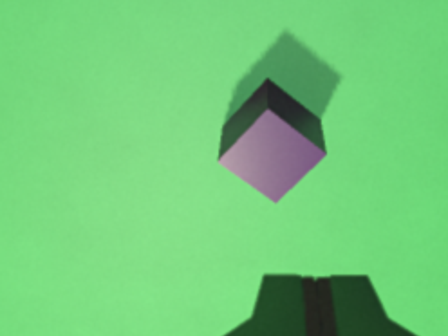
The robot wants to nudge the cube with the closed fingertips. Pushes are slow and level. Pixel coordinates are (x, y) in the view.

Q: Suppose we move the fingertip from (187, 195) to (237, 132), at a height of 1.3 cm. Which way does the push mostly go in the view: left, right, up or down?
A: up

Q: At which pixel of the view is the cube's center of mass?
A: (271, 139)

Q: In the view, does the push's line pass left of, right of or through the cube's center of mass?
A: Left of it

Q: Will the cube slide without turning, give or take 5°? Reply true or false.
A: false
